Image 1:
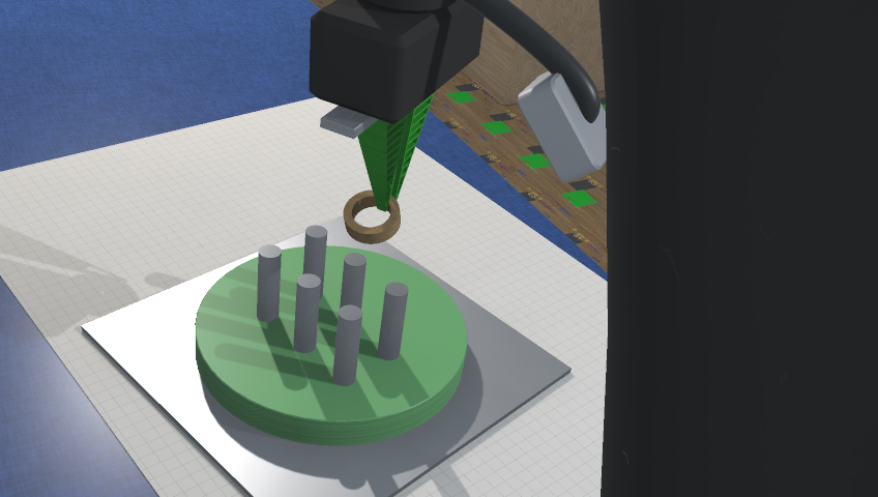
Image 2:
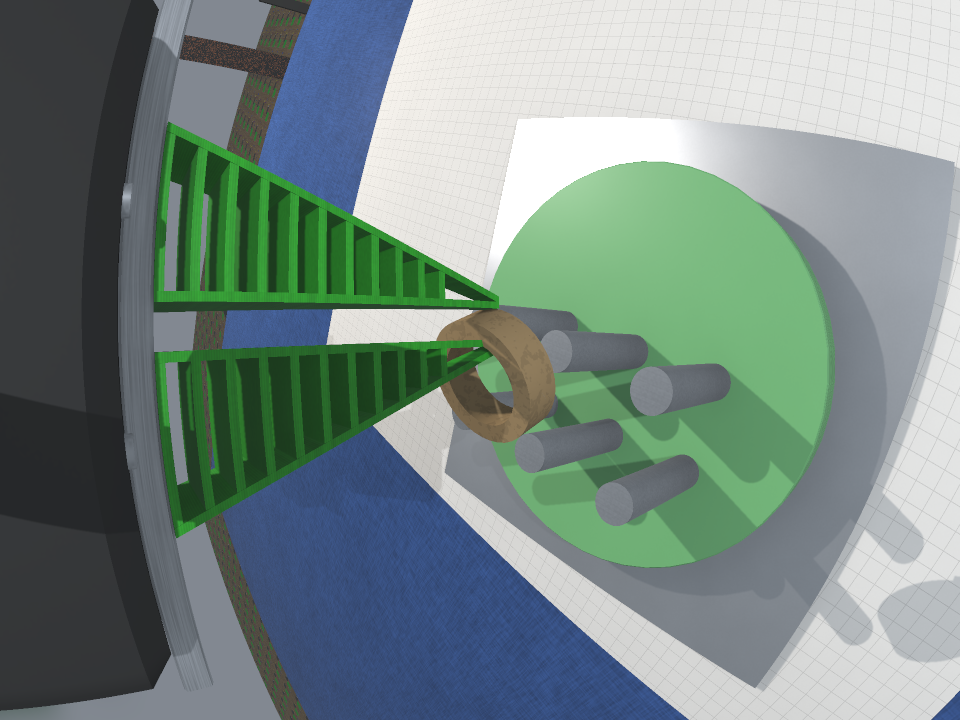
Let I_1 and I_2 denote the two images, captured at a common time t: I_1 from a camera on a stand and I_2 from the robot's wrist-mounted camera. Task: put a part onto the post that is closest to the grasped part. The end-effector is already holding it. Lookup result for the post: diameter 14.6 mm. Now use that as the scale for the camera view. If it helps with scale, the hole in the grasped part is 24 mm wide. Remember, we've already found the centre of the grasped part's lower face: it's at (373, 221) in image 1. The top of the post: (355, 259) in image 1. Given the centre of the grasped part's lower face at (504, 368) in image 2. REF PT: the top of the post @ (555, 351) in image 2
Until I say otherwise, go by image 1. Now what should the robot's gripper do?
Swing the part's tail end 10° to the right and 19° away from the viewer, pivoting on its leading end. Move the part 8.6 mm to the left and 9.4 mm away from the viewer. Then guide it straight on.
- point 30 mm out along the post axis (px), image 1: (359, 220)
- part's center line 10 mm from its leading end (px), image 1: (371, 211)
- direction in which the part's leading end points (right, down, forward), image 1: [0.05, 0.58, 0.81]
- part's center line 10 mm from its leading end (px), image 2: (479, 383)
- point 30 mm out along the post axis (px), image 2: (491, 351)
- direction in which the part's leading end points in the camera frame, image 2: [0.69, -0.38, 0.61]
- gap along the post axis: 36.3 mm
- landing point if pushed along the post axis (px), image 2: (583, 365)
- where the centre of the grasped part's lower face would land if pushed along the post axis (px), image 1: (367, 269)
